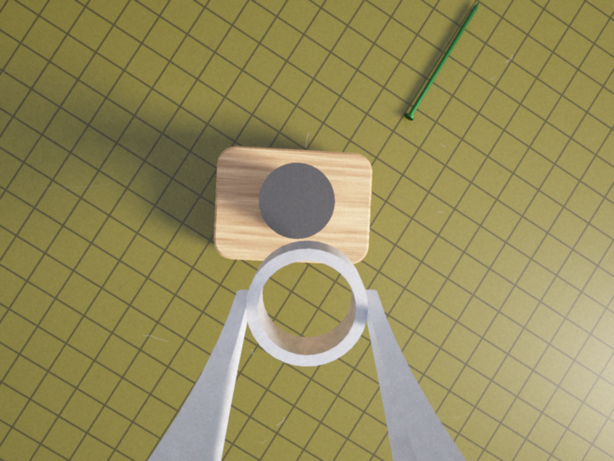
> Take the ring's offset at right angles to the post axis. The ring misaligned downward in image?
Yes
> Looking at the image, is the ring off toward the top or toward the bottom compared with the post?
It's off toward the bottom of the image.
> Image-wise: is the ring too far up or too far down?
Too far down
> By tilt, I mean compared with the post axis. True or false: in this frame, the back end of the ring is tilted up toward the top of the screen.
False
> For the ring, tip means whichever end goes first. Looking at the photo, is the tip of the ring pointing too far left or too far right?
It's pointing too far right.
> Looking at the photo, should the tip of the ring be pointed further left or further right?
It should be pointed further left.
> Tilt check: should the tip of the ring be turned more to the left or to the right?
left
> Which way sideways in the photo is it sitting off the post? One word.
right
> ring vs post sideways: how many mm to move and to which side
2 mm, left
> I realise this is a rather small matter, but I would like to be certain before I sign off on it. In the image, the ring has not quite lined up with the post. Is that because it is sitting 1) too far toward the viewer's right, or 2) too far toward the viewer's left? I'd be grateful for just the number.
1
